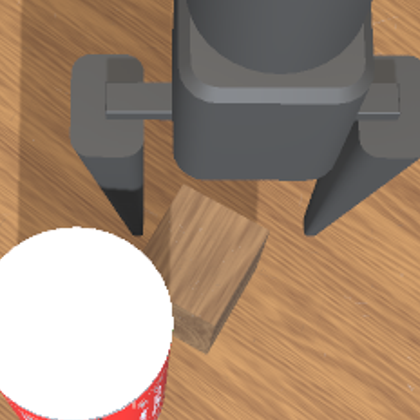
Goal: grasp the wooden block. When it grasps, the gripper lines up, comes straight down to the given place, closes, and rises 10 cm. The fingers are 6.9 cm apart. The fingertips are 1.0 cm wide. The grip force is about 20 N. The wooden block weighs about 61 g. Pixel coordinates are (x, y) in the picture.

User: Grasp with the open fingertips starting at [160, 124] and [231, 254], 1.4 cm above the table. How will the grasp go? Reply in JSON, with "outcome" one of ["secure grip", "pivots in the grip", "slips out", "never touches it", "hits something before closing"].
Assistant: {"outcome": "hits something before closing"}
